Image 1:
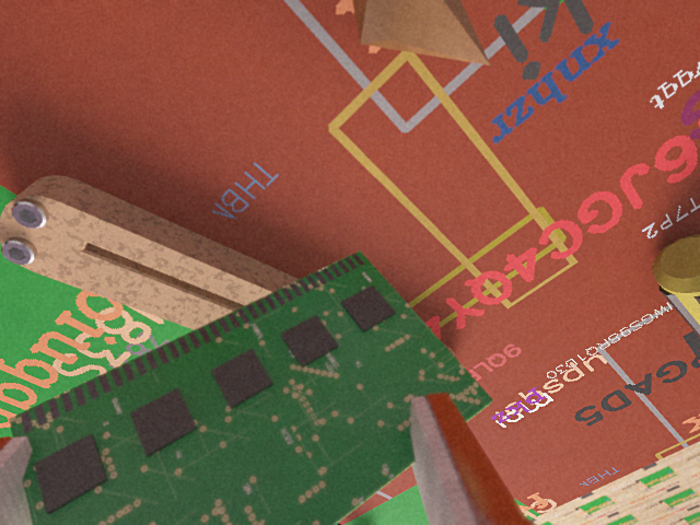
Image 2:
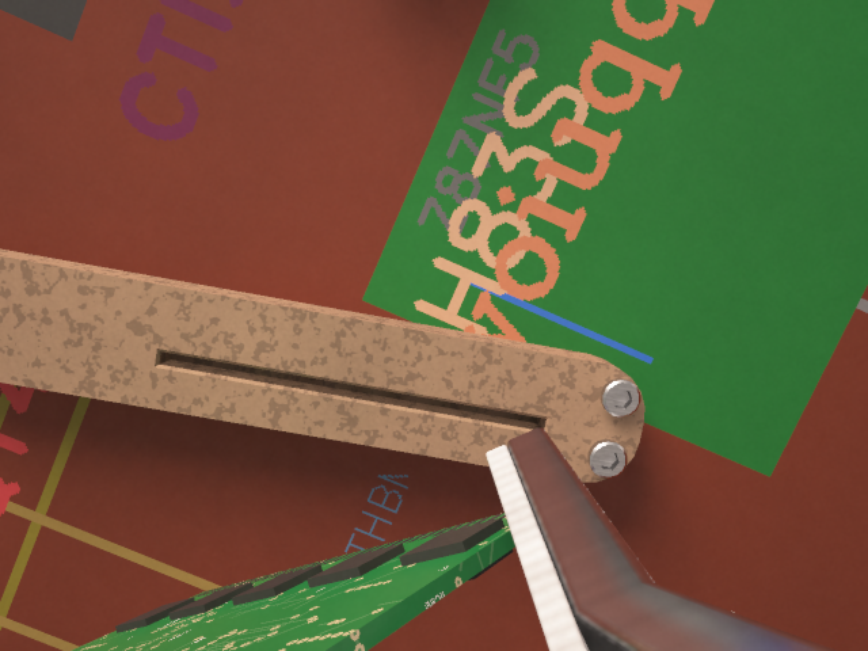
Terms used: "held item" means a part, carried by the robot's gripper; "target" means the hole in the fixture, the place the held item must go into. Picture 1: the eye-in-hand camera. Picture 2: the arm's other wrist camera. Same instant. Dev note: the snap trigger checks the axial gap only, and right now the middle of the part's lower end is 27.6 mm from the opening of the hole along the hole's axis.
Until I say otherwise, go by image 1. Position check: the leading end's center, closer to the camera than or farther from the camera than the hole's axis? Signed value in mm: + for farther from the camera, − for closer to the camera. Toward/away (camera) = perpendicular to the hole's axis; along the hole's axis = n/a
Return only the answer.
-18.4
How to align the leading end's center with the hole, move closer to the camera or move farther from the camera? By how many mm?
Farther, 18.4 mm
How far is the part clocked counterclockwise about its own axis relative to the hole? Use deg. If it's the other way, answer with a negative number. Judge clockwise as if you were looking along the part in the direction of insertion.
34.3
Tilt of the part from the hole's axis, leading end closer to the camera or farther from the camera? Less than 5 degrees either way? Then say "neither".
Closer
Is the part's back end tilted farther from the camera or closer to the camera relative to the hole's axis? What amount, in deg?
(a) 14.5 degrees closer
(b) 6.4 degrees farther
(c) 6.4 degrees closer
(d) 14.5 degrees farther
b
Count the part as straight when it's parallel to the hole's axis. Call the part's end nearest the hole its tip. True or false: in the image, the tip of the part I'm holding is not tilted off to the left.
False
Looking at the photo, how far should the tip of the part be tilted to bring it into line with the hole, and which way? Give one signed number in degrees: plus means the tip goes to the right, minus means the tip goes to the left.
33.9°
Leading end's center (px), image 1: (214, 321)
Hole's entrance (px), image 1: (223, 302)
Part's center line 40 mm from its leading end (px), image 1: (325, 514)
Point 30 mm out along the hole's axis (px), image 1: (203, 392)
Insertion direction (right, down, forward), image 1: [-0.09, -0.57, 0.82]
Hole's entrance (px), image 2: (354, 392)
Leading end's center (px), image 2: (349, 559)
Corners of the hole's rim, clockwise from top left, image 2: (163, 352), (543, 419), (540, 431), (161, 365)
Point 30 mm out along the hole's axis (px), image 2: (330, 439)
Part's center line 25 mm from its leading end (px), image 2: (202, 633)
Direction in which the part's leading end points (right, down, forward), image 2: [0.55, -0.04, 0.83]
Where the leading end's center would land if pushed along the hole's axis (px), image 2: (367, 489)
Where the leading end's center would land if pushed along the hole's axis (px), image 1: (233, 246)
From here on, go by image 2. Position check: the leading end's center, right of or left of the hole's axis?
Right
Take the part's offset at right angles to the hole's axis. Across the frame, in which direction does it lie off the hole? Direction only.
right
